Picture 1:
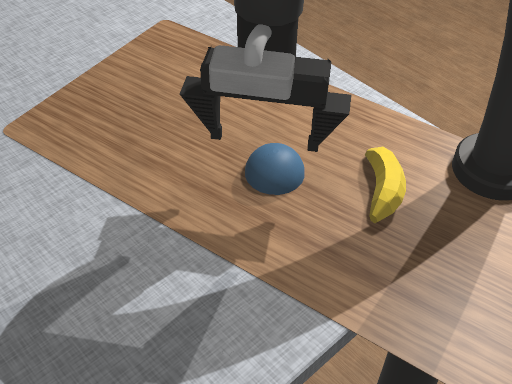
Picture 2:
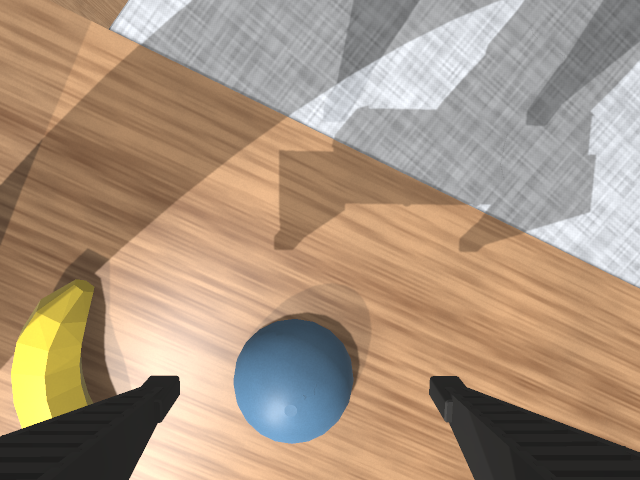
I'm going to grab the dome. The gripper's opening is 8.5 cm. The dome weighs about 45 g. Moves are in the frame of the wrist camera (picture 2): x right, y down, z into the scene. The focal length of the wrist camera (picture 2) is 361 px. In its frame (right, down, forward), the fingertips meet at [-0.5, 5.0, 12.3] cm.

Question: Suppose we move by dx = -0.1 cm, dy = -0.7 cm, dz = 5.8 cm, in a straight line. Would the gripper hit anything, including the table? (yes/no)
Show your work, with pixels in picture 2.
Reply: Path of the gripper's tip: [305, 385] to [307, 325]
Height above the table: 7.6 cm to 1.8 cm
Nothing is in the way.
Answer: no

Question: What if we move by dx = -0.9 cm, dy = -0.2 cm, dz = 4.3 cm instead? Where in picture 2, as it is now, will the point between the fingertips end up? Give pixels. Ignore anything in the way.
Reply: [290, 344]

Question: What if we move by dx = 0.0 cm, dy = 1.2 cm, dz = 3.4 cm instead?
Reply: [307, 380]

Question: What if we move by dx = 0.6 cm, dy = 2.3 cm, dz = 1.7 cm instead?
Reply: [323, 427]
